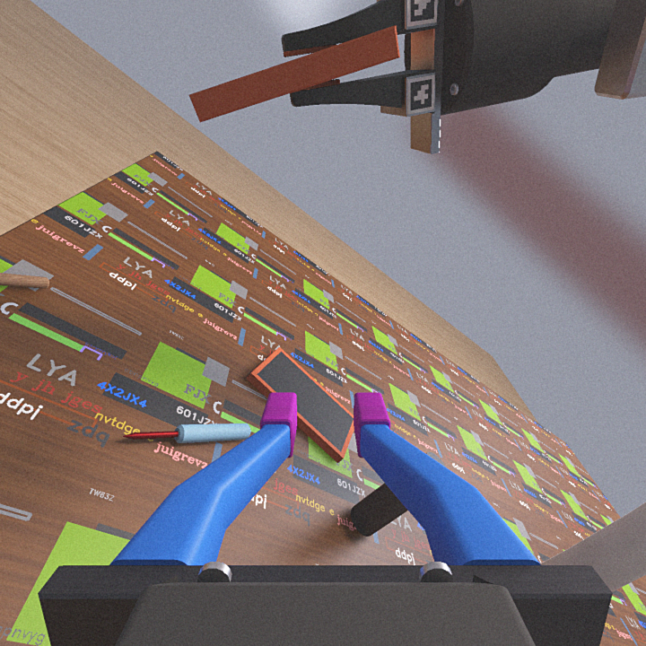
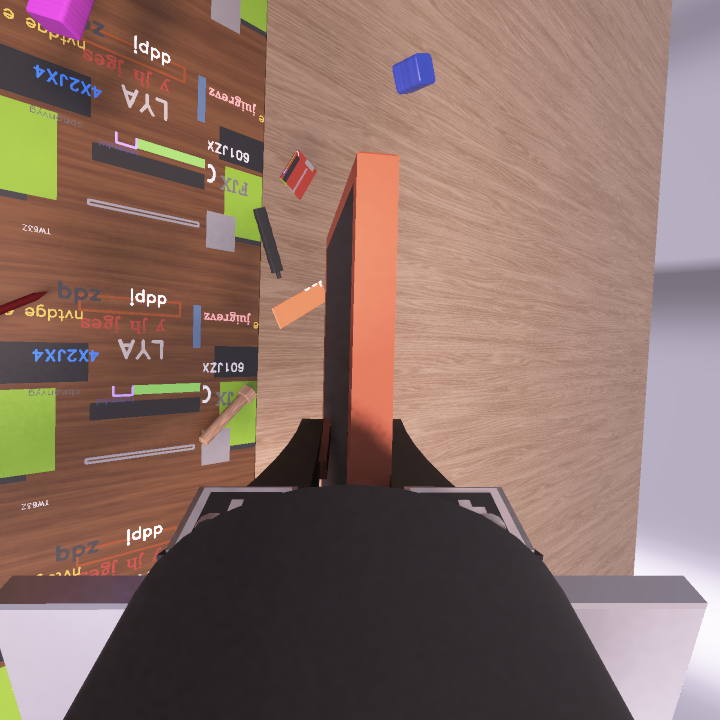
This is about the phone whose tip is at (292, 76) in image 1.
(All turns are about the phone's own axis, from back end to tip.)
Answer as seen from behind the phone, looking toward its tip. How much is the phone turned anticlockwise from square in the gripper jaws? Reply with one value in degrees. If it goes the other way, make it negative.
-8

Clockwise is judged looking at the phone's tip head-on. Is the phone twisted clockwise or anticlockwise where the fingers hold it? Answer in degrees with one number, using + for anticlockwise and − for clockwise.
8

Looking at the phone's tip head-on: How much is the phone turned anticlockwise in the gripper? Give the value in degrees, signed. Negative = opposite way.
8
